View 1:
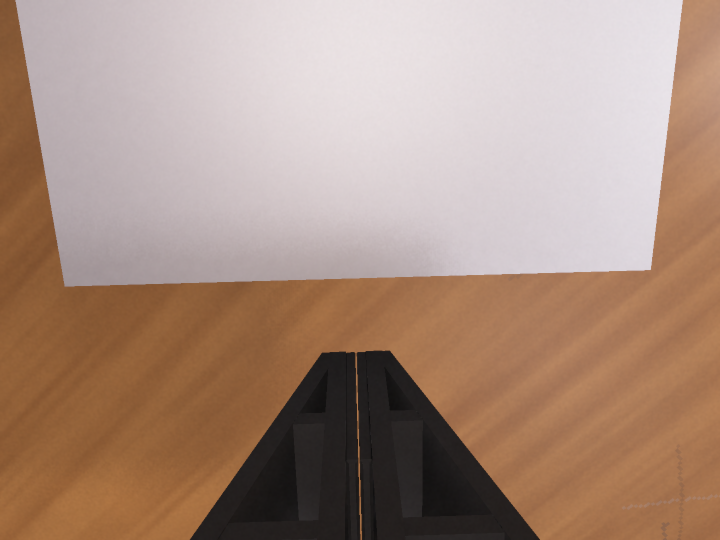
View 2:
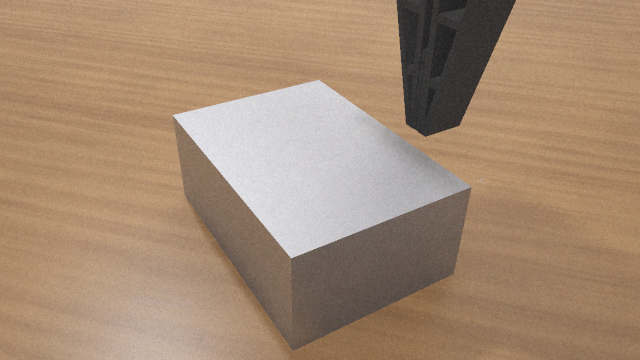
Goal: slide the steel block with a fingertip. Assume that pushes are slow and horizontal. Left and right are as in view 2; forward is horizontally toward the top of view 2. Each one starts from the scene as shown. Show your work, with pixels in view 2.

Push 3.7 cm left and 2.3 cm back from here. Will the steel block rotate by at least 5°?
Center of mass: (308, 191)
Path: (432, 124) to (323, 159)
Looking along the push, its line passes 0.1 cm left of the center of mass.
That leaves almost no lever to turn it.
Answer: No

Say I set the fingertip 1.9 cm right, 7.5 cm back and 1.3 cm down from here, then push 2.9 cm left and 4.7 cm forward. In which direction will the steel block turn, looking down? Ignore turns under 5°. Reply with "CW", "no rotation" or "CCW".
Center of mass: (308, 191)
Path: (552, 321) to (409, 203)
Looking along the push, its line passes 2.6 cm right of the center of mass.
Pushing on the right turns it counterclockwise.
Answer: CCW

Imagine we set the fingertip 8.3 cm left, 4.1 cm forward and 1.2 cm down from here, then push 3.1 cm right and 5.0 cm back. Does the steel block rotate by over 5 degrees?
Center of mass: (308, 191)
Path: (213, 98) to (280, 165)
The line of the push goes through the center of mass.
That leaves almost no lever to turn it.
Answer: No.

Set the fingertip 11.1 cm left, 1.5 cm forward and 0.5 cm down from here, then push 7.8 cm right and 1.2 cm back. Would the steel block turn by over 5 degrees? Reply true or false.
Center of mass: (308, 191)
Path: (122, 111) to (335, 130)
Looking along the push, its line passes 2.9 cm left of the center of mass.
Pushing on the left turns it clockwise.
Answer: true

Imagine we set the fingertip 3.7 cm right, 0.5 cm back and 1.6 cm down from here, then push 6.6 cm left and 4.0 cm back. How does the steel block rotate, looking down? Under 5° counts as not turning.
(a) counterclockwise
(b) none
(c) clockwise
Center of mass: (308, 191)
Path: (533, 173) to (353, 247)
Looking along the push, its line passes 2.5 cm left of the center of mass.
Pushing on the left turns it clockwise.
Answer: c

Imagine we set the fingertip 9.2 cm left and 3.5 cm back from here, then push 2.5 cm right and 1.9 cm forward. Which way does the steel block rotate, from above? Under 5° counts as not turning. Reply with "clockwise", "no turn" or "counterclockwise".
Center of mass: (308, 191)
Path: (134, 178) to (230, 145)
Looking along the push, its line passes 2.2 cm left of the center of mass.
Pushing on the left turns it clockwise.
Answer: clockwise
